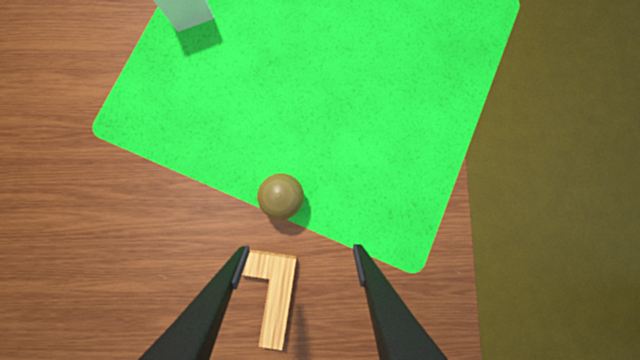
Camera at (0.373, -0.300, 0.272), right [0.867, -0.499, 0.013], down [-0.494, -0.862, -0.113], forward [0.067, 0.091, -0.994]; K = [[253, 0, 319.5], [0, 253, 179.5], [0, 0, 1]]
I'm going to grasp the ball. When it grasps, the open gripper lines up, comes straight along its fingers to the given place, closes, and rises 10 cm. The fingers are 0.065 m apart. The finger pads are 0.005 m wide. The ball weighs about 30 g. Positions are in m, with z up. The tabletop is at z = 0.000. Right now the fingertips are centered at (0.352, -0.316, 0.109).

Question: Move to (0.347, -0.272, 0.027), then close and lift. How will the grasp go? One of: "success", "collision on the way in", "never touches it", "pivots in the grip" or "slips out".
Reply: success

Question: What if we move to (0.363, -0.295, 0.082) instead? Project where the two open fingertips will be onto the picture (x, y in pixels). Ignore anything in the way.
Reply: (258, 210) and (346, 209)

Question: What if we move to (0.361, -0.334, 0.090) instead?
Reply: (280, 261) and (372, 259)
